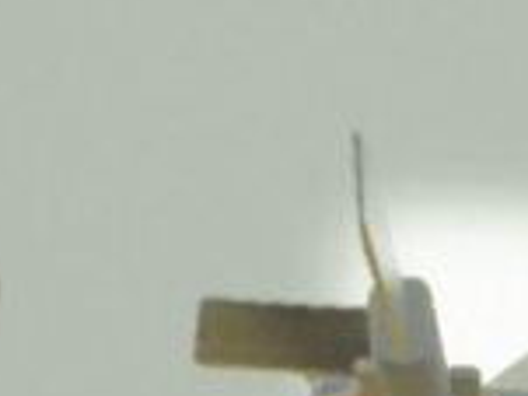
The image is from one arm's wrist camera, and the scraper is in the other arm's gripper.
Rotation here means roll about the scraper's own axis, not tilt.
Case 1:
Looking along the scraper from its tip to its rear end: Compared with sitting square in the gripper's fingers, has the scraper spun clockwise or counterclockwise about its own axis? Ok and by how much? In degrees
counterclockwise, 8.3°

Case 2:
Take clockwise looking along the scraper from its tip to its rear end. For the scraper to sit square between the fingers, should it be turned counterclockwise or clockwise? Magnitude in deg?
clockwise, 8.3°
